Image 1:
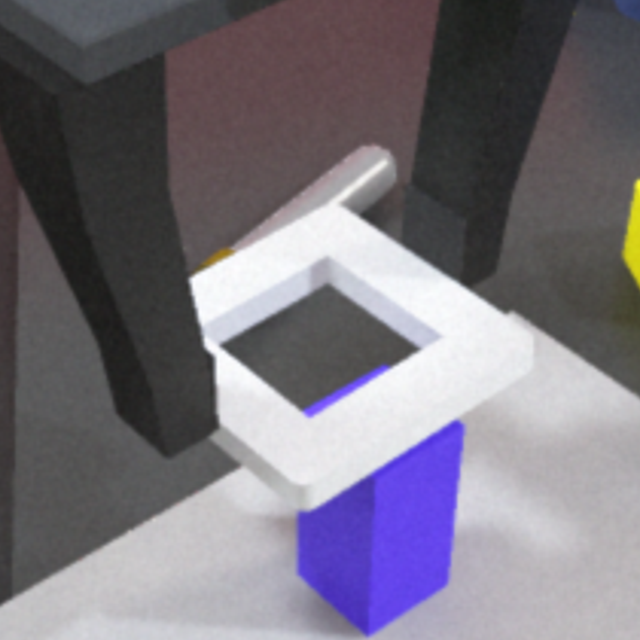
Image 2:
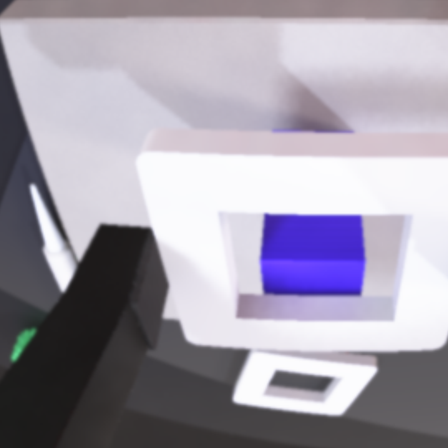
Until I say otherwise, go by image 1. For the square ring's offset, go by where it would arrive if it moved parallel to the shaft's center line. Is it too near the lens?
No
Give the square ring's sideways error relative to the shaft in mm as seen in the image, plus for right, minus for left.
-11 mm
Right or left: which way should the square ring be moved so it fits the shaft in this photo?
right
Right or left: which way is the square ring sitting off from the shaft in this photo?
left
